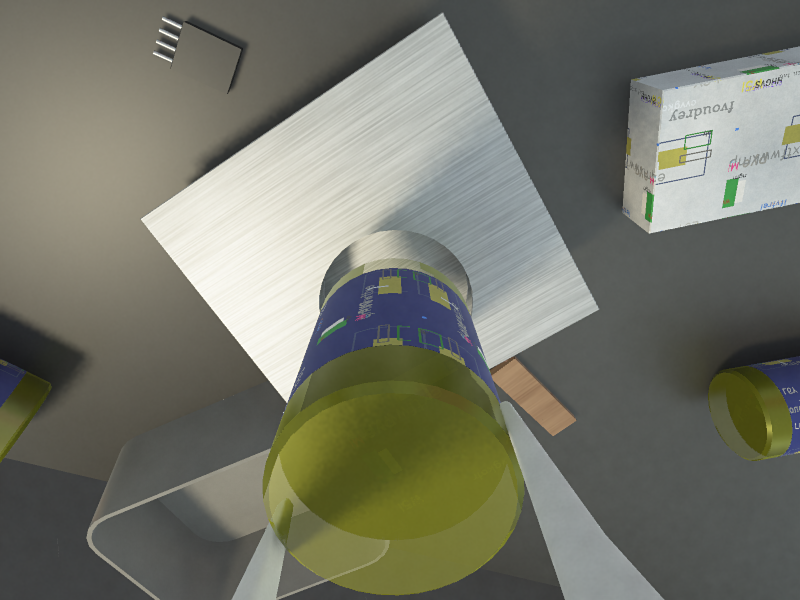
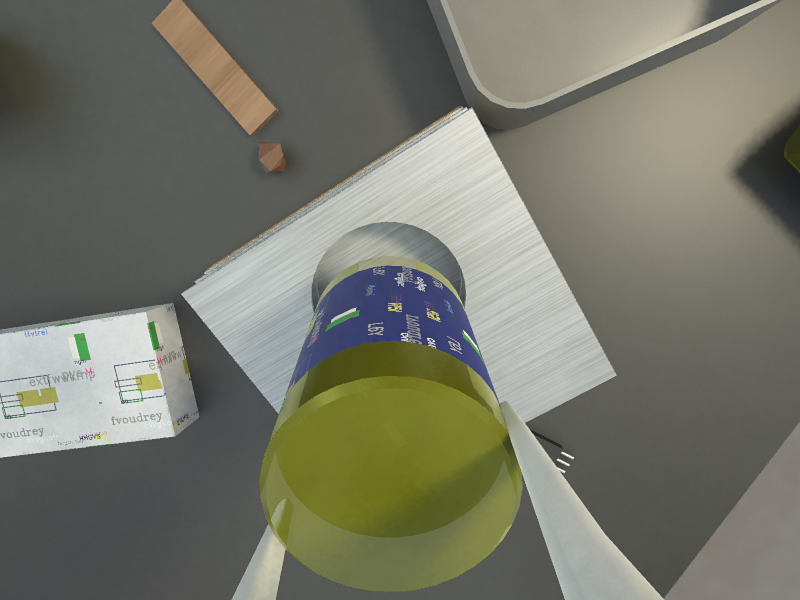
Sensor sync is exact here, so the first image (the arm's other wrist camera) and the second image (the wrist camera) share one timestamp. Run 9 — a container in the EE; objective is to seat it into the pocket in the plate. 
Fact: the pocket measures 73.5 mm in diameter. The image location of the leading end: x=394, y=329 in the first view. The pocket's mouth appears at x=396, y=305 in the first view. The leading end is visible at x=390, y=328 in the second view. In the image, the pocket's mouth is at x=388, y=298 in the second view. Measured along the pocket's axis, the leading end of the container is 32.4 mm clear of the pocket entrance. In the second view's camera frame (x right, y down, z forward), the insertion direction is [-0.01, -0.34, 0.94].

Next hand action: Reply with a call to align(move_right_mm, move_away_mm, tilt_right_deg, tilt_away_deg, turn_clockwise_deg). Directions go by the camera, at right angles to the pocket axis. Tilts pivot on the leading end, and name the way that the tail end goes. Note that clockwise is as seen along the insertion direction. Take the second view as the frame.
align(-0.8, -1.5, 0, 0, 0)
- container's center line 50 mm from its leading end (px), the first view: x=394, y=389
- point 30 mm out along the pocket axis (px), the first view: x=396, y=330
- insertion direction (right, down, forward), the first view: [-0.01, -0.34, 0.94]
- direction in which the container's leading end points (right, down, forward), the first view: [-0.01, -0.35, 0.94]
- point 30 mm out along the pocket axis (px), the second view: x=388, y=322
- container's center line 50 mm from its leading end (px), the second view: x=390, y=386
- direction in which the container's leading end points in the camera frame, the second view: [-0.02, -0.34, 0.94]
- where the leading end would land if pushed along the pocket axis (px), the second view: x=390, y=301
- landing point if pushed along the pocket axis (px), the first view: x=394, y=302
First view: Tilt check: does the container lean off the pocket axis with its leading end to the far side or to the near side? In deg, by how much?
0°
